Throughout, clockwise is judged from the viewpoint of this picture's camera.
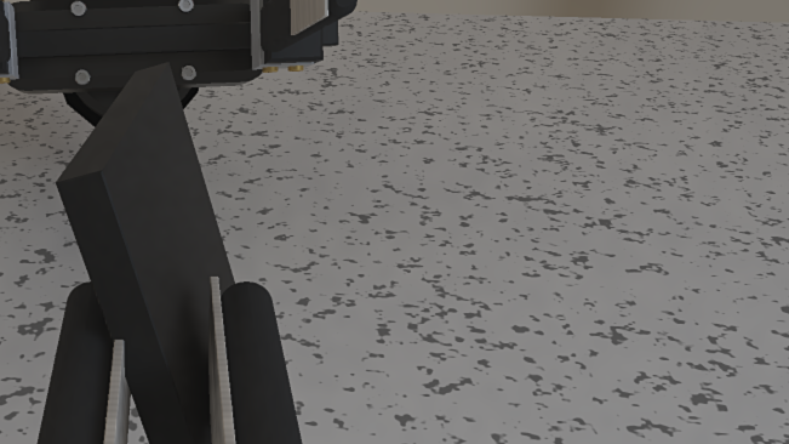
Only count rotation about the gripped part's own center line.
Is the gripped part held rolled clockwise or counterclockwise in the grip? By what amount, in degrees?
Counterclockwise, 17°
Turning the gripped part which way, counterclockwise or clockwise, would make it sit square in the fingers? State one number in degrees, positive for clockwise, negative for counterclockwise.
17
